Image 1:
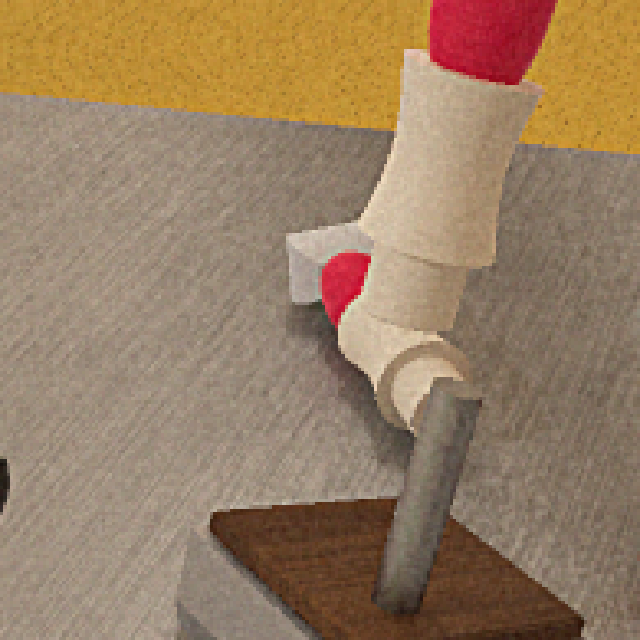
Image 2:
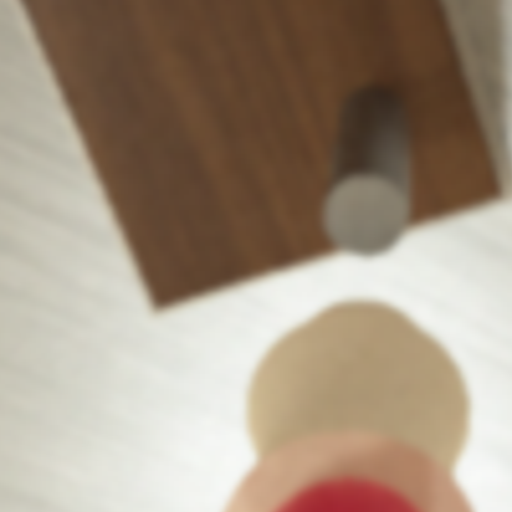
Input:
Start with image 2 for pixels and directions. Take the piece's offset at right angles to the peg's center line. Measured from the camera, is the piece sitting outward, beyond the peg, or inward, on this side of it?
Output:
Outward

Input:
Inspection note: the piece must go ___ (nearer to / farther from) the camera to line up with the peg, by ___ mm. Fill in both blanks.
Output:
Nearer to, 13.2 mm
